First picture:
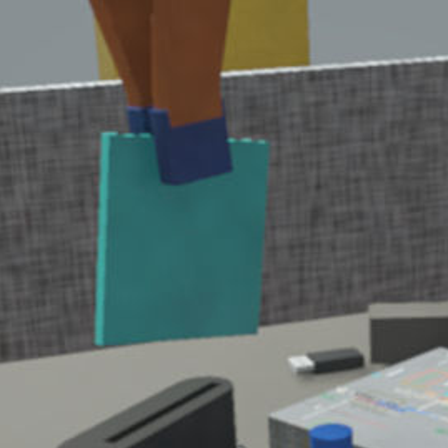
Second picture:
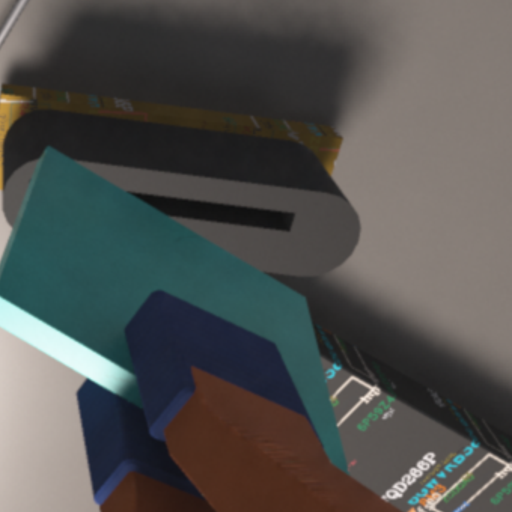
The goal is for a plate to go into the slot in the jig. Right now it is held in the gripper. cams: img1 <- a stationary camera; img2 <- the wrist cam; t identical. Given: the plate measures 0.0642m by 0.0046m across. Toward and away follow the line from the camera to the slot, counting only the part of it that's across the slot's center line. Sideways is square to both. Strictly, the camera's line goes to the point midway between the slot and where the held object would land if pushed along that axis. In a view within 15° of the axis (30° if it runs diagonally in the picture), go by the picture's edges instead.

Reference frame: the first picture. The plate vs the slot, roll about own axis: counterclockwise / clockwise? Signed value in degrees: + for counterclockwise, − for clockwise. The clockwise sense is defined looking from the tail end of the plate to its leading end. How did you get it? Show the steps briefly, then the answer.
Across its leading end, its midline runs from (98, 345) to (254, 333)
Matched to the slot, that would run from (122, 351) to (231, 328)
So it's rolled about 21° clockwise
So: -21

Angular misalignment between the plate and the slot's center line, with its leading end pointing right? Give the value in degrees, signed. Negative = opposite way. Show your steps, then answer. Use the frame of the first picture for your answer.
Leading end at (180, 339)
50 mm back along its center line: (186, 195)
If it were straight, that would be at (168, 197)
The difference has a component of 18.3 px right
At about 2.98 px/mm, that's 18.3 / 2.98 = 6.1 mm
Its tail end leans asin(6.1 / 50) = 7° that way, so its leading end points left
So: -7

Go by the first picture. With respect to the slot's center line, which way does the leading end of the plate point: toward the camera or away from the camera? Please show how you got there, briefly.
If it were straight, the plate would be seen about 73° from end-on
It's seen about 79° from end-on
Its tail end leans 79 - 73 = 6° away from the camera, so its leading end points toward the camera
So: Toward

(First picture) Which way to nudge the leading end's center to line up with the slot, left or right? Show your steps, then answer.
Leading end at (180, 339), slot at (165, 410)
Gap along the axis ≈ 27.0 mm
Pushed straight in, it lands at (185, 410)
Its miss has a component of 19.9 px right
Scale that way ≈ 2.82 px/mm
Offset = 19.9 / 2.82 = 7.1 mm
So: Left

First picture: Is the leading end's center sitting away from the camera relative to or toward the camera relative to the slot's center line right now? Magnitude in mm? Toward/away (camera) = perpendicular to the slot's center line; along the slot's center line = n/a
Toward, 1.8 mm

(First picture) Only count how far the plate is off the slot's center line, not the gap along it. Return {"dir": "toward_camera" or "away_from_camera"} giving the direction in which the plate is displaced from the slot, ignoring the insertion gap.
{"dir": "toward_camera"}
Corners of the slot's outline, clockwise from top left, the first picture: (102, 441), (211, 381), (222, 383), (114, 443)
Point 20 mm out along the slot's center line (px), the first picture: (161, 357)
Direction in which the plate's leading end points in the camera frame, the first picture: [-0.07, 0.97, 0.22]
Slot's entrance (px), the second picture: (160, 205)
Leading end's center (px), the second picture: (171, 229)
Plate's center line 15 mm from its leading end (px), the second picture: (170, 259)
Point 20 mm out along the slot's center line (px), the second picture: (173, 243)
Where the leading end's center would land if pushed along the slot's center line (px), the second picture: (154, 178)
